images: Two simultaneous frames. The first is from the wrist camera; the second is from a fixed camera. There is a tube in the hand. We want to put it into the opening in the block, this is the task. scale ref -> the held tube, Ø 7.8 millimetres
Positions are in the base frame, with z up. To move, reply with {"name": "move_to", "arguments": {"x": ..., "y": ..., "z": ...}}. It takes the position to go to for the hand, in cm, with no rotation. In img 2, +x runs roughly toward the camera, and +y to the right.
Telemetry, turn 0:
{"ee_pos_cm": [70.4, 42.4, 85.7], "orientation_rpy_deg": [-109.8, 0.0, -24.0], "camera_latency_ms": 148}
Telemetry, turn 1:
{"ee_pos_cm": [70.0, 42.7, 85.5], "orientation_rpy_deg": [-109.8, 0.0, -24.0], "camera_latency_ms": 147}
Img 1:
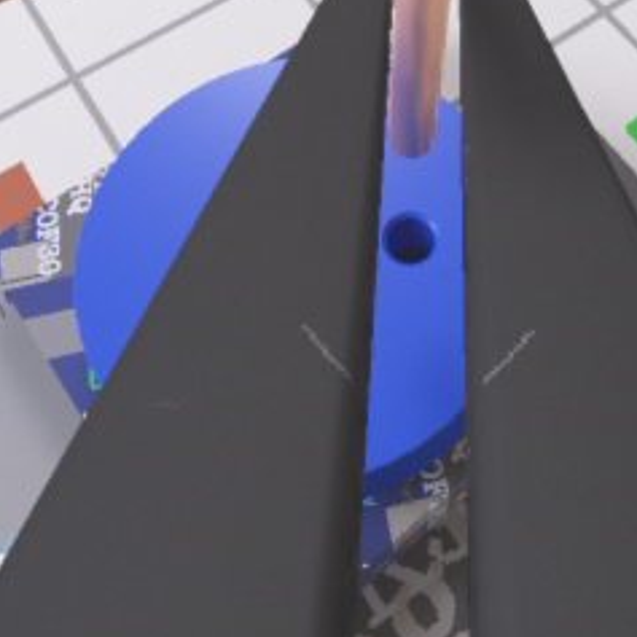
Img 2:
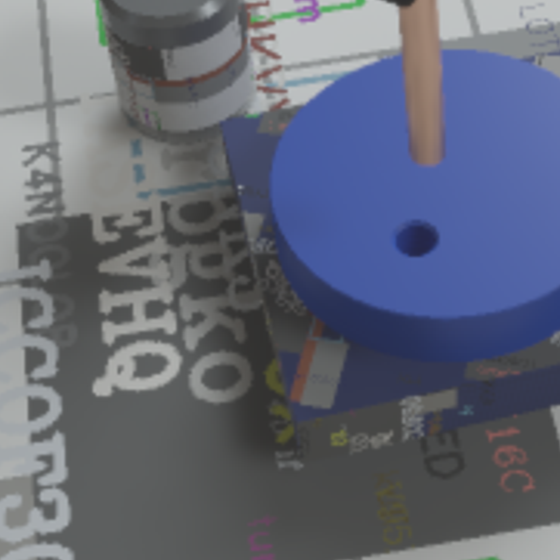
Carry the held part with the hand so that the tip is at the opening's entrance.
{"name": "move_to", "arguments": {"x": 69.9, "y": 42.3, "z": 82.4}}
